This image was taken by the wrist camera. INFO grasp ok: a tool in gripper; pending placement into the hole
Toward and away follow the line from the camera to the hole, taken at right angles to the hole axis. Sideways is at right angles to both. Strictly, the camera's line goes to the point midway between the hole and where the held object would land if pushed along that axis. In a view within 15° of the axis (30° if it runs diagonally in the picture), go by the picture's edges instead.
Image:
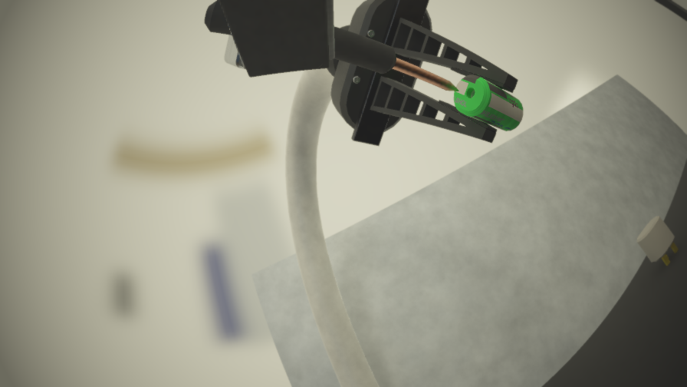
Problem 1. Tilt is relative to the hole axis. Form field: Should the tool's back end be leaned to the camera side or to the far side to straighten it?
The back end should be leaned 2° to the camera side.

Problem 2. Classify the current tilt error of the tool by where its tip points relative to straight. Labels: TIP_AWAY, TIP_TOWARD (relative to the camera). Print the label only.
TIP_TOWARD

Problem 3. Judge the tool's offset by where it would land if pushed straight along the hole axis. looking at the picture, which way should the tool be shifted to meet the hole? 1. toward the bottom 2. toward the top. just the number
2

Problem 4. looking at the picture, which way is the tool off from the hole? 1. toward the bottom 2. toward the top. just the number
1
